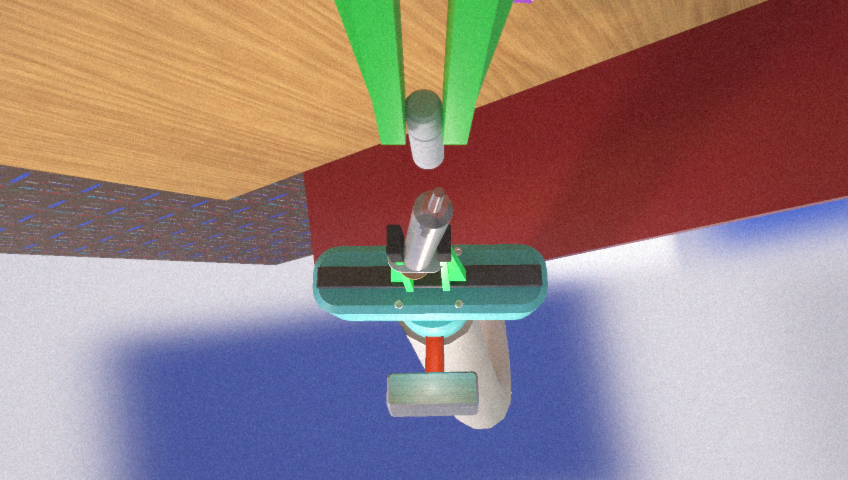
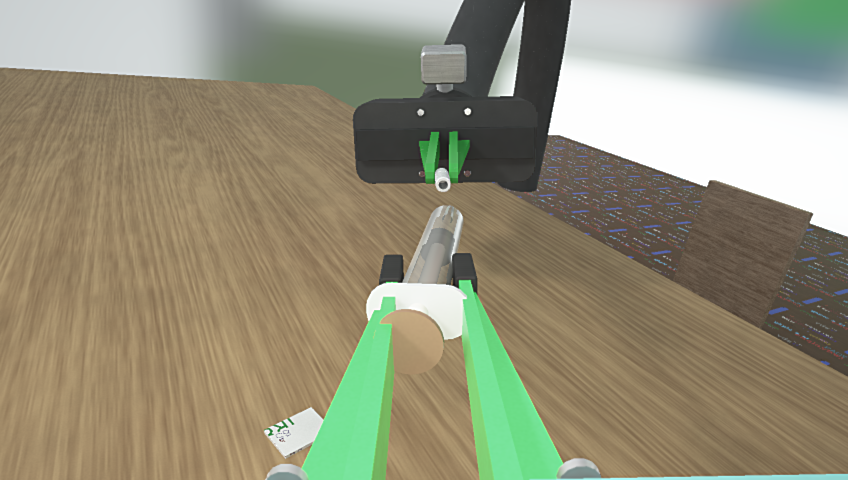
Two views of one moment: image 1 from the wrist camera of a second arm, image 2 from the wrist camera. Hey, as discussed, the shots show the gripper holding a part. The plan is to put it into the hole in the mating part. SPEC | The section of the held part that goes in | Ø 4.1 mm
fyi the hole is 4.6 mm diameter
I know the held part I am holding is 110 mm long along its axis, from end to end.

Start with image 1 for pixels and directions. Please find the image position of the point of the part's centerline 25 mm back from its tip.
[431, 215]
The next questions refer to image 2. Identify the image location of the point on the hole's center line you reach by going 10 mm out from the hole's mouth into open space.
[444, 189]
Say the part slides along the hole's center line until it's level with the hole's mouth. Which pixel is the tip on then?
[446, 190]
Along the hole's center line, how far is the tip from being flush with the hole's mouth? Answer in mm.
35.2 mm
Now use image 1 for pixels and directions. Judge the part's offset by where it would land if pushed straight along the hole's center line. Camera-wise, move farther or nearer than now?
Nearer
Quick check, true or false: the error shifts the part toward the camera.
False
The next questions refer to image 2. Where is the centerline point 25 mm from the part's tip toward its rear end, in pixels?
[444, 227]
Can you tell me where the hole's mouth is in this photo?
[443, 184]
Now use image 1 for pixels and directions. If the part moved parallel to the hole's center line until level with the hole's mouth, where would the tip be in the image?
[435, 144]
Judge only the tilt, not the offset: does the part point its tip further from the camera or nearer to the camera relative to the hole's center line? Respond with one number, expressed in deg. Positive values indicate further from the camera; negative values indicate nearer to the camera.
-1
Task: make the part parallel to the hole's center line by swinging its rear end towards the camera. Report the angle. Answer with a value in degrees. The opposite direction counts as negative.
+1
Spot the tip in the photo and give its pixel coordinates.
[439, 192]
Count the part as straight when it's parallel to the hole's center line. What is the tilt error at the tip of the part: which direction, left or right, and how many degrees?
Right, 8°
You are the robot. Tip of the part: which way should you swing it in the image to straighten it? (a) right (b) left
b
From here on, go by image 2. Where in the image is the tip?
[450, 209]
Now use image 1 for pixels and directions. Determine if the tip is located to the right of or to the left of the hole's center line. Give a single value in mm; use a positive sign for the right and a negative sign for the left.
+1.9
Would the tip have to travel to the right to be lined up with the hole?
No
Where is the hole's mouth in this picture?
[428, 155]
